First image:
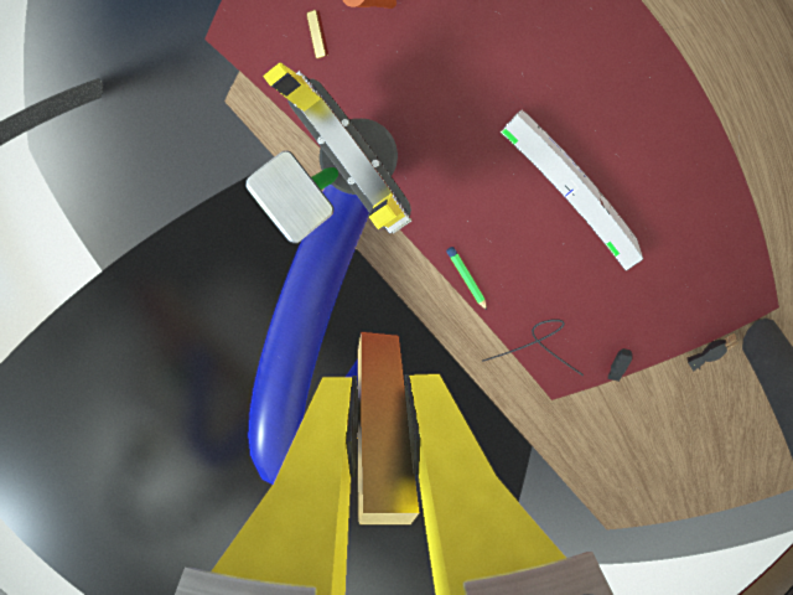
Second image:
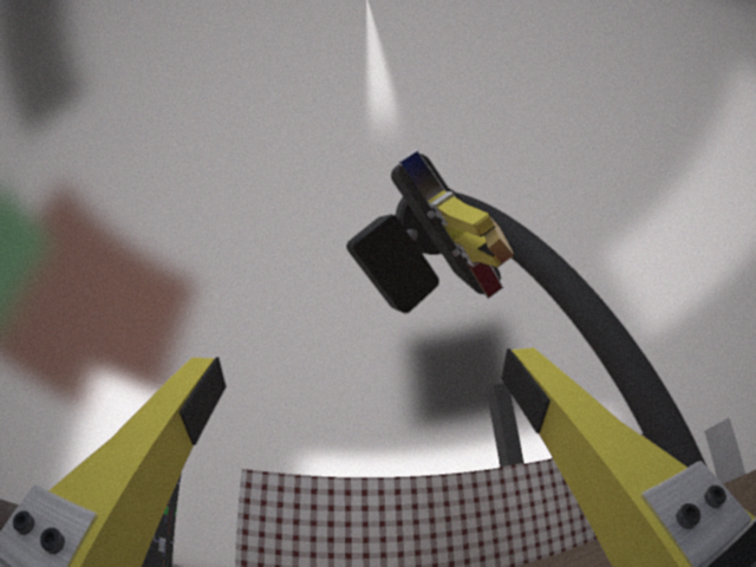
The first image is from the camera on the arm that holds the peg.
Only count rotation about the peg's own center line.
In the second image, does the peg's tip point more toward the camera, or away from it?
Toward
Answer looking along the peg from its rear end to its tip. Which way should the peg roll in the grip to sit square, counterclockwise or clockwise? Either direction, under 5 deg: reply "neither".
Counterclockwise
